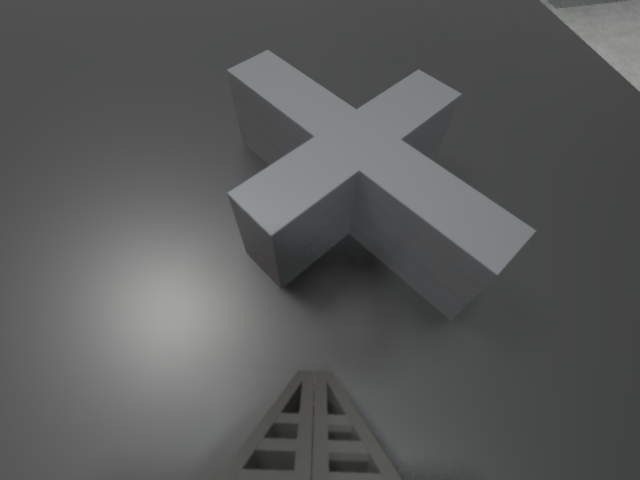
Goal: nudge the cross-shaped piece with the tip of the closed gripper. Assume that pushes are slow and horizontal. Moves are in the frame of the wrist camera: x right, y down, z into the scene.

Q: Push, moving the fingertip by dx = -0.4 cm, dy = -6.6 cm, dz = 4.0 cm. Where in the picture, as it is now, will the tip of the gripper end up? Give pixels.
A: [306, 170]

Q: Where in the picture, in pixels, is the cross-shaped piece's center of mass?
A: [352, 175]

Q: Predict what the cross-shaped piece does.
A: It slides, and turns clockwise by about 35° (seen from above).

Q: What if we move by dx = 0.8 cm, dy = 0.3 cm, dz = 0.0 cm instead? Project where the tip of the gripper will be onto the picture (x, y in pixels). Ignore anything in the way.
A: [342, 393]

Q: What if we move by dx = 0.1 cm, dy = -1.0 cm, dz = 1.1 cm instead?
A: [316, 333]
